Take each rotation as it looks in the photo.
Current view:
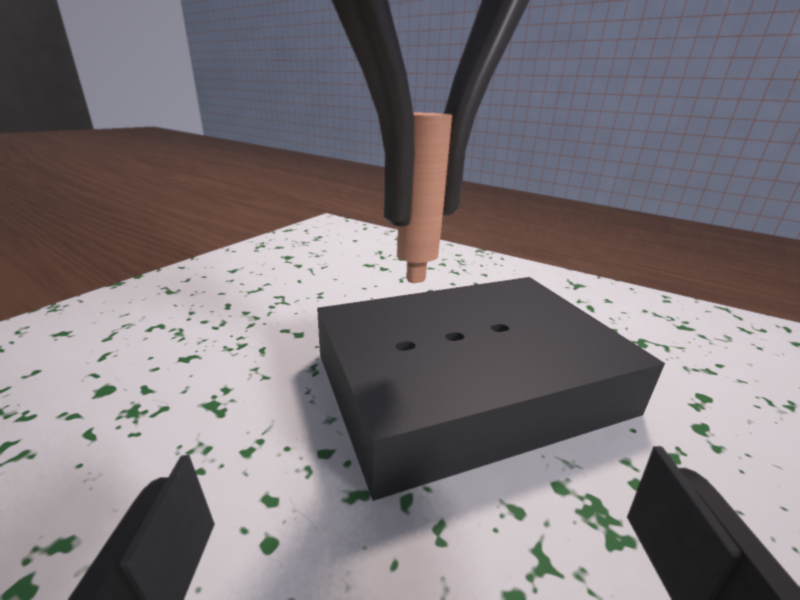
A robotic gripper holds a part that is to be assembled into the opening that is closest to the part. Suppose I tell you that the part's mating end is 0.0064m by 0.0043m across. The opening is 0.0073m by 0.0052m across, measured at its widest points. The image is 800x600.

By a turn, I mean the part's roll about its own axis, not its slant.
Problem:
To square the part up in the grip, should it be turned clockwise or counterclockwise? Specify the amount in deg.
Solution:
counterclockwise, 21 degrees
